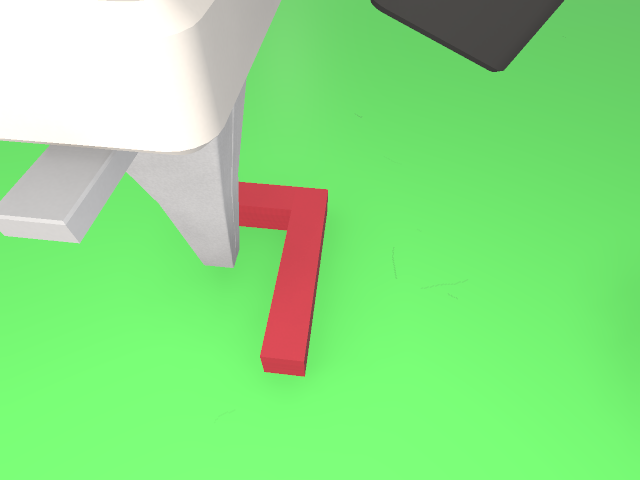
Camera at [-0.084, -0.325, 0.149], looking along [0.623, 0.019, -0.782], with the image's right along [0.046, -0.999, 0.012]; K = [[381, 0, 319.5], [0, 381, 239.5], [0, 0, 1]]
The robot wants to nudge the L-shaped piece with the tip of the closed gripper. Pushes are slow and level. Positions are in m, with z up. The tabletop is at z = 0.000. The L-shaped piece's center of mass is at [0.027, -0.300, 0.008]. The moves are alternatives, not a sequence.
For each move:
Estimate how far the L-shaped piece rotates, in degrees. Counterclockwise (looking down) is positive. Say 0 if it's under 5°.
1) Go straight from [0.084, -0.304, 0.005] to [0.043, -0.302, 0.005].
0
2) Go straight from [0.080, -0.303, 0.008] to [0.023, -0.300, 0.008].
0
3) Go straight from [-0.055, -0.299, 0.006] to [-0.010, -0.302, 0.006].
0
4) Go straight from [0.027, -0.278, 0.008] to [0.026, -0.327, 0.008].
0
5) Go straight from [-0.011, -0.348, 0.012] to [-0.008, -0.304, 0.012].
-19
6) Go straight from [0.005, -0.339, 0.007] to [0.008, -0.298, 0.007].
-21
